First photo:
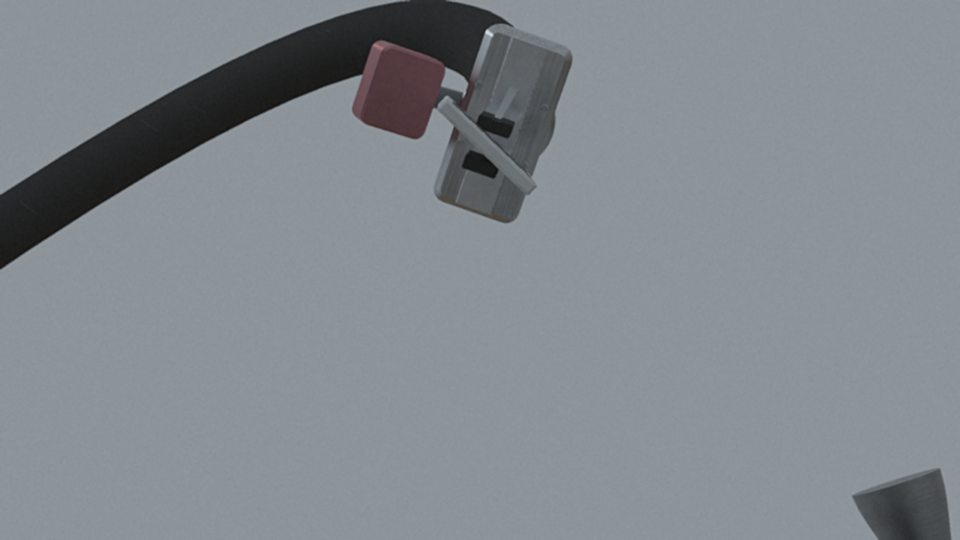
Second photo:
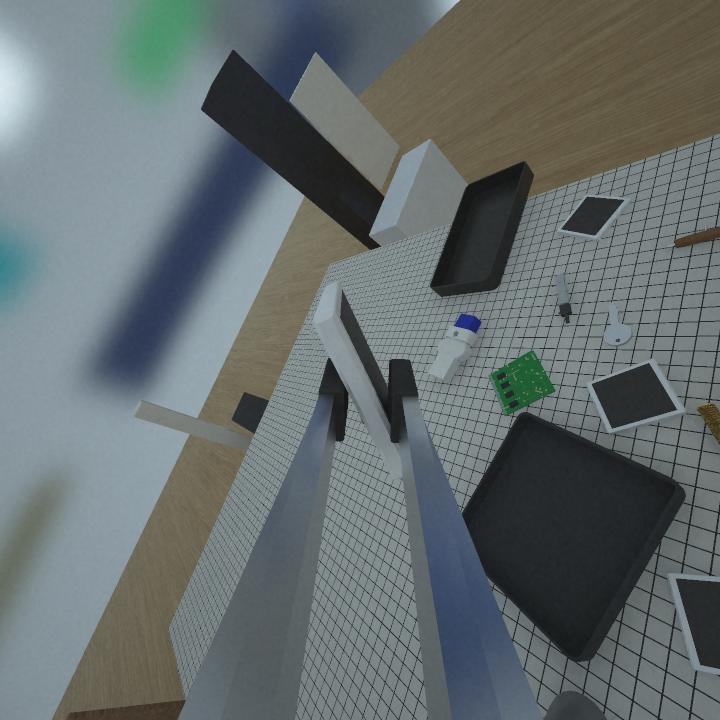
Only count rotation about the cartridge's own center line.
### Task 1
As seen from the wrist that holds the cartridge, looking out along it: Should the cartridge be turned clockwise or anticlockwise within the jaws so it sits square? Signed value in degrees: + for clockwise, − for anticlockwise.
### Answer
25

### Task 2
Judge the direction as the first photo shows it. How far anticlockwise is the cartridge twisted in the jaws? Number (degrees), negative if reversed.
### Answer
-25

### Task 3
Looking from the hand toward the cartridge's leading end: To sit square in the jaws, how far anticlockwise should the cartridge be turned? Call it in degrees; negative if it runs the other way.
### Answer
-25

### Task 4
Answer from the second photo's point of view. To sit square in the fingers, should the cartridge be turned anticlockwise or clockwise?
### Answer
Clockwise
